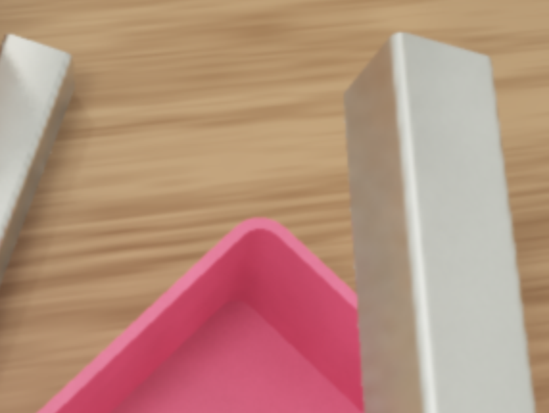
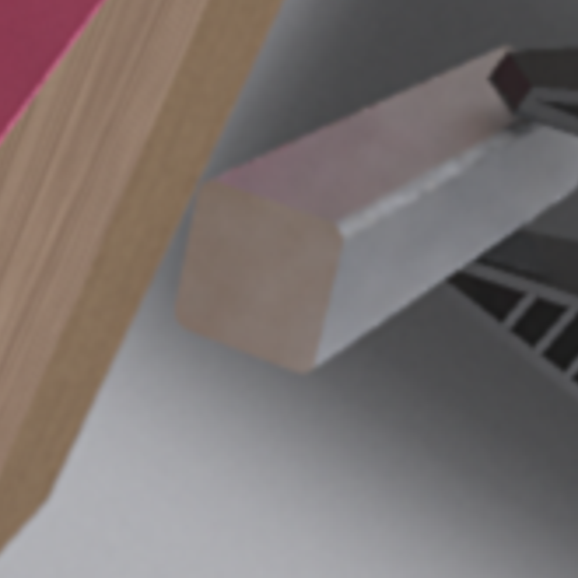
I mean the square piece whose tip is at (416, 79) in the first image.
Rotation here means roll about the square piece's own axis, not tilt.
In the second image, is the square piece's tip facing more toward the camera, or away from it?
Toward
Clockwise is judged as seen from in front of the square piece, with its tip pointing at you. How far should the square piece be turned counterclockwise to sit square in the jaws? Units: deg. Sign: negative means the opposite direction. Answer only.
-23
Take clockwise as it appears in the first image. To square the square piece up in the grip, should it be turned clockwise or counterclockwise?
Counterclockwise
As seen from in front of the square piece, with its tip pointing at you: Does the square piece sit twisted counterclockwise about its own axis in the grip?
Yes
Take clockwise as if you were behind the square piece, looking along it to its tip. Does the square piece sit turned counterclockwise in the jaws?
No
